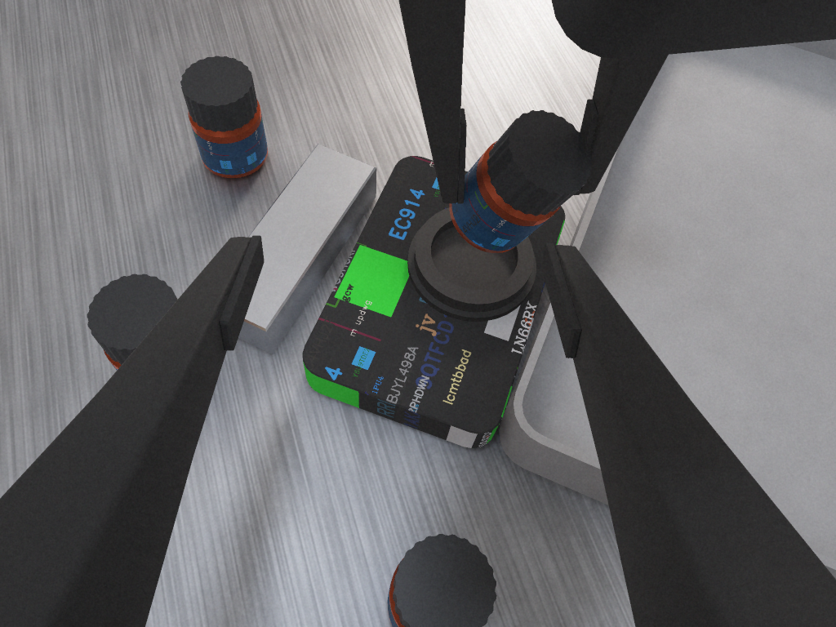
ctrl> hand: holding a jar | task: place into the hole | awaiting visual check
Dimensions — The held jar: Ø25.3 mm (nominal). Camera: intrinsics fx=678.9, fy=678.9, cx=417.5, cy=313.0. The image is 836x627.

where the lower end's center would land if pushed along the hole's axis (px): [475, 254]
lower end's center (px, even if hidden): [485, 216]
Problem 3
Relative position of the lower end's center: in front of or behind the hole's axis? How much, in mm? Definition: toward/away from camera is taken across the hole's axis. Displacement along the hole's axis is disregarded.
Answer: in front, 0.9 mm
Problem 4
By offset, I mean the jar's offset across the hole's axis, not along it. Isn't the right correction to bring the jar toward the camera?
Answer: No
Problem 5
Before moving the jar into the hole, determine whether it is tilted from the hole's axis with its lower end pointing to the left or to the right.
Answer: left
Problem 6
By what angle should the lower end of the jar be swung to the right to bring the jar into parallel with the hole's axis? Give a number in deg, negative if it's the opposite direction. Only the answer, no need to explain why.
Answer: 19
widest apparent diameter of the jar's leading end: 71 px
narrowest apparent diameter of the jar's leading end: 56 px
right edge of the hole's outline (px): [517, 262]
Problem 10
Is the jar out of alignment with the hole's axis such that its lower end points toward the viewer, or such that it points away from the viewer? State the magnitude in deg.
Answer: away, 5°
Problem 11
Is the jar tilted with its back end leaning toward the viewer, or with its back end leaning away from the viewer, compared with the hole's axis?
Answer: toward
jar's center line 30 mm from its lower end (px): [535, 166]
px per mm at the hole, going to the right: 3.1
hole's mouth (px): [474, 252]
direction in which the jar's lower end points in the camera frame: [-0.35, 0.31, 0.88]
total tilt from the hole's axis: 19°
